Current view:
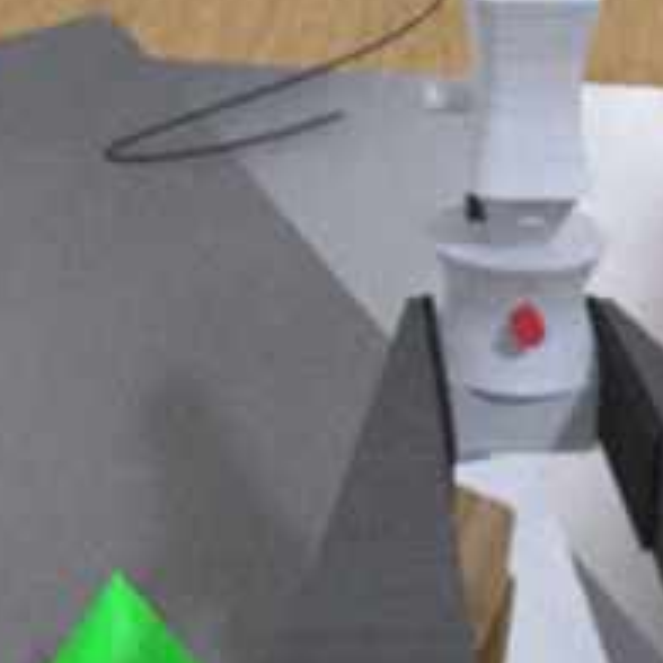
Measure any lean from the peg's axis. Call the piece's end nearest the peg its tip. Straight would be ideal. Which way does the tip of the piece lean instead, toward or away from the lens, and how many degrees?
Toward the lens, 17°

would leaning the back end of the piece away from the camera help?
no

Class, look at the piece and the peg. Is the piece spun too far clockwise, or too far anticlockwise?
anticlockwise

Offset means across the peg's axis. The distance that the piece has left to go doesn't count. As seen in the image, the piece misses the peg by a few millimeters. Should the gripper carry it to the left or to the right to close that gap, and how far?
To the left, 6.8 mm

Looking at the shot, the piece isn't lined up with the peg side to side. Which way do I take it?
Left

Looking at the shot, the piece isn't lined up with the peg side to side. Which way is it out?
Right

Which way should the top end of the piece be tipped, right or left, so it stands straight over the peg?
It should be tipped right.

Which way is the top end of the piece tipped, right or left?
It's tipped left.

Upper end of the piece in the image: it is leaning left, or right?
left
